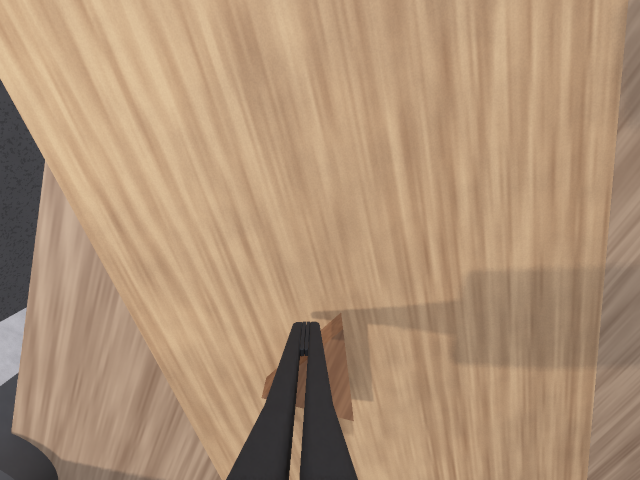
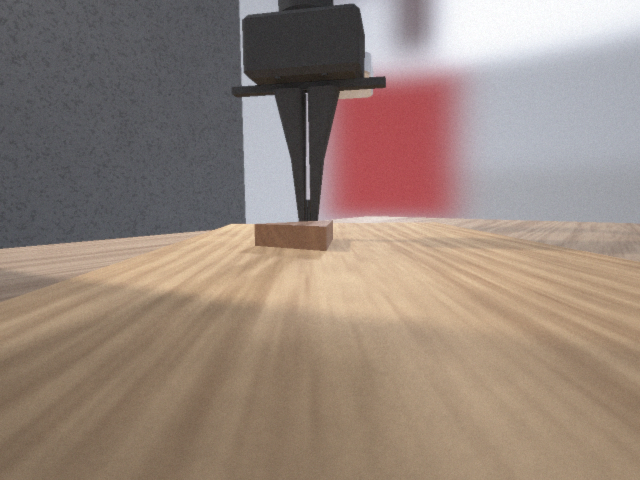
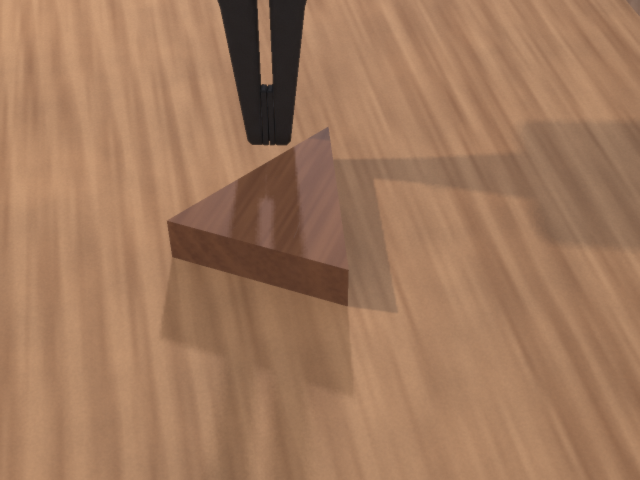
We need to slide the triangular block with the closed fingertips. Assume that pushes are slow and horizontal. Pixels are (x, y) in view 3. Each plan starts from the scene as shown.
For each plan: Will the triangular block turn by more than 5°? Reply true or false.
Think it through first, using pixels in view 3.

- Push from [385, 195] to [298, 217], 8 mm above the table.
Center of mass: [282, 220]
Looking along the push, its line passes 1 mm left of the center of mass.
That leaves almost no lever to turn it.
Answer: false

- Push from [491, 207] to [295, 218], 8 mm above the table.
Center of mass: [282, 220]
The line of the push goes through the center of mass.
That leaves almost no lever to turn it.
Answer: false

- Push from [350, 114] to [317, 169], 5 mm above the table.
Center of mass: [282, 220]
The line of the push goes through the center of mass.
That leaves almost no lever to turn it.
Answer: false
